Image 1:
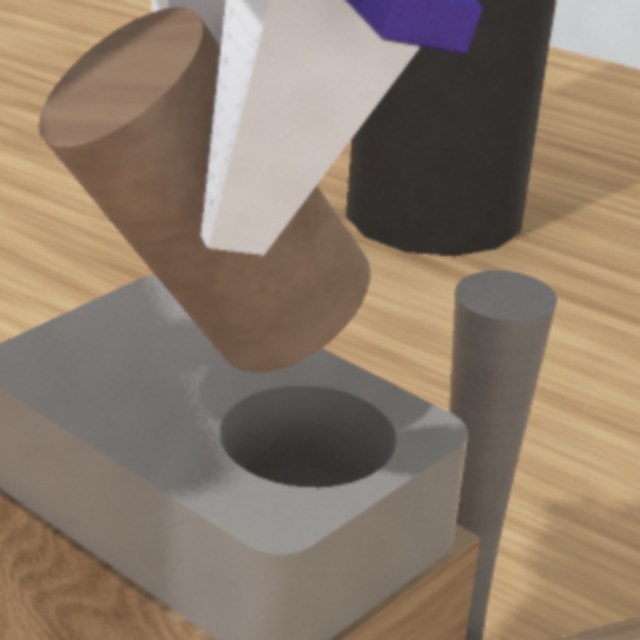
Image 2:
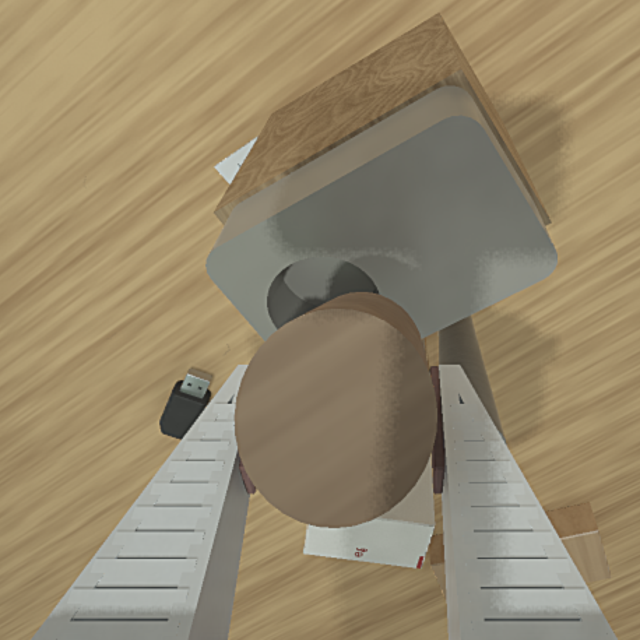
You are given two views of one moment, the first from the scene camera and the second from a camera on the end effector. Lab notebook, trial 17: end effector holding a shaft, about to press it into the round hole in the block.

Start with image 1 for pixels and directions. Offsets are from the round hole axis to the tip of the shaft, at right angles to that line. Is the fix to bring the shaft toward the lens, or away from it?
Toward the lens, 10 mm.

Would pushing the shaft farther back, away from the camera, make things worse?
Yes

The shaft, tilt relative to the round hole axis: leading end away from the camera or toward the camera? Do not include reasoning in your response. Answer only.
away
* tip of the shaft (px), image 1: (292, 304)
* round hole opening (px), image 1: (307, 434)
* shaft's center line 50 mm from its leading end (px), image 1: (122, 80)
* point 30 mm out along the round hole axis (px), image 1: (317, 276)
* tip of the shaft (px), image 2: (360, 357)
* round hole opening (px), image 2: (324, 305)
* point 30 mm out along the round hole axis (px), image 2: (307, 397)
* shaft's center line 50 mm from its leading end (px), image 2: (336, 412)
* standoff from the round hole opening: 19 mm
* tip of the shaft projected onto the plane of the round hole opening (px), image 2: (364, 304)
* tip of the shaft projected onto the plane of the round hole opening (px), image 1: (287, 400)
